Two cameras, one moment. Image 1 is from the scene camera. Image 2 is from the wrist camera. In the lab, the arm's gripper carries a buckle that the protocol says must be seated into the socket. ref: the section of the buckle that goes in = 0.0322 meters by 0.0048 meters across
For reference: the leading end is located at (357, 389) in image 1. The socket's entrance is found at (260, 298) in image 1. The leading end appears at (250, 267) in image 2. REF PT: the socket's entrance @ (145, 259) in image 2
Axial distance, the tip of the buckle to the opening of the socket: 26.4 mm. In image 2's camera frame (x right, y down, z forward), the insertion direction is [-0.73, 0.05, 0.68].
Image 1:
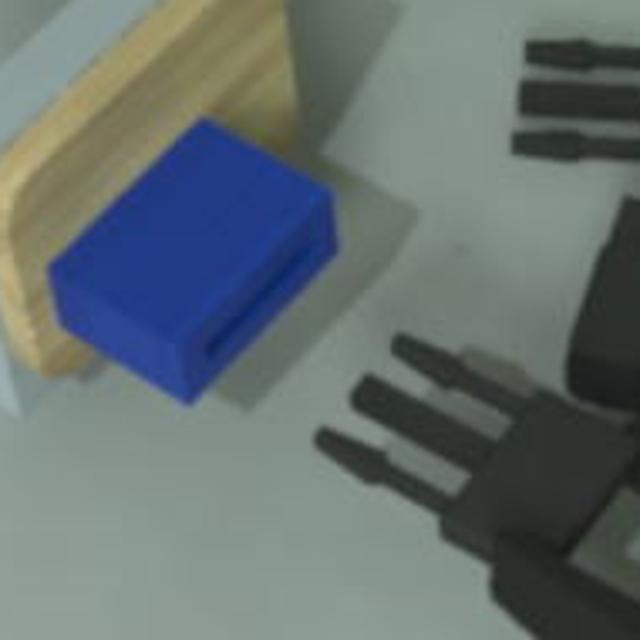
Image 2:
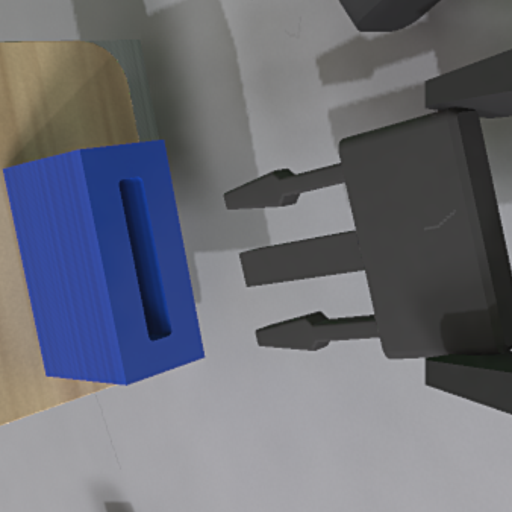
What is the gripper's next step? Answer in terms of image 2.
Tilt the buckle's tail end 4 deg toward the bottom of the picture, pivoting on its leading end. Move the buckle 2.9 mm toward the top of the picture and 5.3 mm to the near side. Then guide it straight in.
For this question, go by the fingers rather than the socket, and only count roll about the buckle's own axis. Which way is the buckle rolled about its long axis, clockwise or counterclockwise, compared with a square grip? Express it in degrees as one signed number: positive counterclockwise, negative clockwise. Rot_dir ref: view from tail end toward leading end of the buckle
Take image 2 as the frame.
11
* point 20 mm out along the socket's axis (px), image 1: (341, 346)
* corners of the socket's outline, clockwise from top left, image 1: (313, 234), (315, 252), (207, 363), (204, 345)
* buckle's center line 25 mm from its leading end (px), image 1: (466, 448)
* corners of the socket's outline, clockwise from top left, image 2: (117, 180), (142, 176), (172, 334), (149, 342)
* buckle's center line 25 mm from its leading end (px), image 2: (349, 251)
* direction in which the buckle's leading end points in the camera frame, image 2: [-0.75, 0.13, 0.65]
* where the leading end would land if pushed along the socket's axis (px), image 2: (168, 272)
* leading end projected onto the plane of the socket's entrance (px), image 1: (251, 325)
